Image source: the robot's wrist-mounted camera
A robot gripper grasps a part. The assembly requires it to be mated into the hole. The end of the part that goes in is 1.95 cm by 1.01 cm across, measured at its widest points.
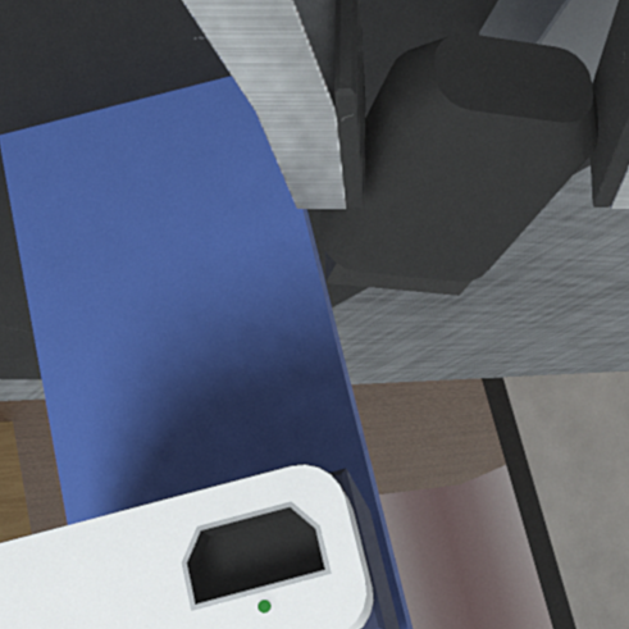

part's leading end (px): (392, 257)
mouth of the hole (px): (252, 552)
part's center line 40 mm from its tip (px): (485, 121)
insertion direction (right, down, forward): [0.05, 0.29, 0.96]

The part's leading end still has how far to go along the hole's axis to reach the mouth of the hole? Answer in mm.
Unclear when looking along the axis: probably 5 to 25 mm. A look from the side would settle it.
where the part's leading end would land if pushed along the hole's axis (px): (398, 295)

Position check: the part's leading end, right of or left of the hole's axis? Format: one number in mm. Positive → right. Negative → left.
21.6

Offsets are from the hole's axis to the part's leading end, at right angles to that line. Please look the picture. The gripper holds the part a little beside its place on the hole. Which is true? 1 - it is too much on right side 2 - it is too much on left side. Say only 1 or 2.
1

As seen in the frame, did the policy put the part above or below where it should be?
Above

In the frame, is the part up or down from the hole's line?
It's up from the line in the frame.

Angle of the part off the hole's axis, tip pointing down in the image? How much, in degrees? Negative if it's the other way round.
5

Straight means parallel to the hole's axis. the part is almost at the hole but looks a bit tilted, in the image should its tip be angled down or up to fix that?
its tip should be angled up.

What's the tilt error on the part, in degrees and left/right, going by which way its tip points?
18° left

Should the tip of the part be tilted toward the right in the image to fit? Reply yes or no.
yes

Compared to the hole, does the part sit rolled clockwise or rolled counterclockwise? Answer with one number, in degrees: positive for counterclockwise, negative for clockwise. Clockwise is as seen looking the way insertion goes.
-14

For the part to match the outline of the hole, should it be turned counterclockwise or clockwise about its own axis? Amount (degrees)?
counterclockwise, 14 deg
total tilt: 19 deg
